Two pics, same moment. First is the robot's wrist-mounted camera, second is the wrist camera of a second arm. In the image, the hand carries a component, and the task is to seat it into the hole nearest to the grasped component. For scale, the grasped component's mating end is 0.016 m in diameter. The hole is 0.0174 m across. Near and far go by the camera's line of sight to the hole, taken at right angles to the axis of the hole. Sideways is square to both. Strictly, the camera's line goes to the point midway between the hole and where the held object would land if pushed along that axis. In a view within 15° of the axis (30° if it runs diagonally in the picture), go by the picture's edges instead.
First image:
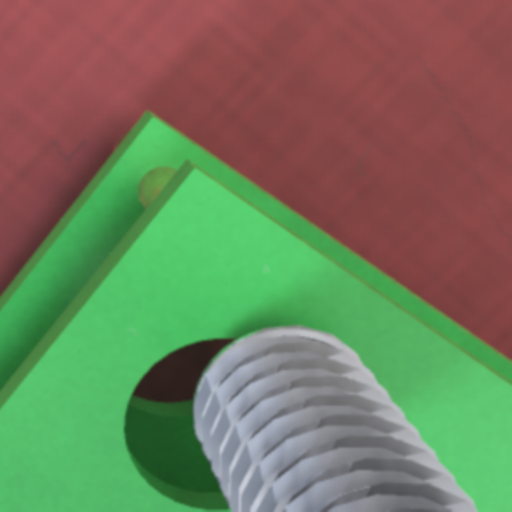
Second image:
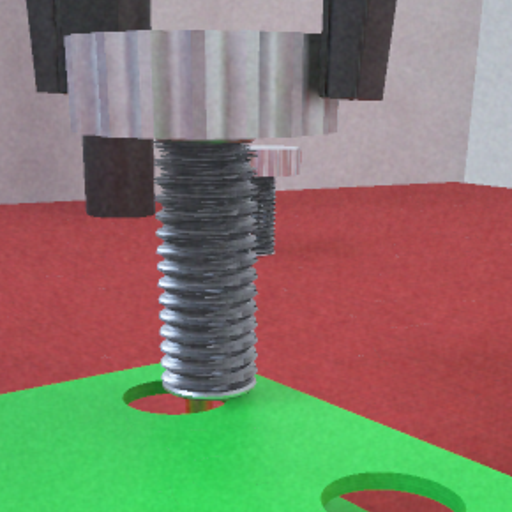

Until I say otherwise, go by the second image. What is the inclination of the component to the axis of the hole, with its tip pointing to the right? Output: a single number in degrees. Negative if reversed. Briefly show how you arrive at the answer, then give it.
Tip at (209, 385)
50 mm back along its center line: (203, 51)
If it were straight, that would be at (208, 51)
The difference has a component of 5.0 px to the left
At about 7.07 px/mm, that's 5.0 / 7.07 = 0.7 mm
Its tail end leans asin(0.7 / 50) = 1° that way, so its tip points to the right
Answer: 1
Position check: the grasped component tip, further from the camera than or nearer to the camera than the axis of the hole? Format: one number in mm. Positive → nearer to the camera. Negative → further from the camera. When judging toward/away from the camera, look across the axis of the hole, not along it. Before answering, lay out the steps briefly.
The second image: tip at (209, 385), hole at (176, 395)
The first image: tip at (280, 402), hole at (220, 425)
Let g be the gap along the axis, d the offset away from the second image's camera, and s the offset to the right in the second image
s ≈ 5.5 mm
In the second image it looks 1.7 mm out along the axis: 0.94 g + 0.33 d - 0.01 s = 1.7
In the first image it looks 0.2 mm out along the axis: 0.58 g - 0.81 d + 0.09 s = 0.2
Solving: g = 1.4 mm, d = 1.4 mm
Answer: -1.4
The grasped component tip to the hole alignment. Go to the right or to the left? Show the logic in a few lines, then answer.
Tip at (209, 385), hole at (176, 395)
Gap along the axis ≈ 1.3 mm
Pushed straight in, it lands at (209, 392)
Its miss has a component of 33.5 px to the right
Scale that way ≈ 6.13 px/mm
Offset = 33.5 / 6.13 = 5.5 mm
Answer: Left
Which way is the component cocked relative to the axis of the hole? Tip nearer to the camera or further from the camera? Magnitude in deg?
Further, 1 deg
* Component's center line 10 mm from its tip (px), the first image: (325, 476)
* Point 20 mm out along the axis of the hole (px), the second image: (173, 273)
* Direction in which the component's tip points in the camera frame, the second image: [0.00, 0.93, 0.38]
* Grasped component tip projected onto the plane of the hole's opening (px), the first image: (275, 394)
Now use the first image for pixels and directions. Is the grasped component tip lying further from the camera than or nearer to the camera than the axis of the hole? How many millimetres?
Nearer, 0.4 mm
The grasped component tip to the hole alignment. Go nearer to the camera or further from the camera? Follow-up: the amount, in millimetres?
Further, 0.4 mm
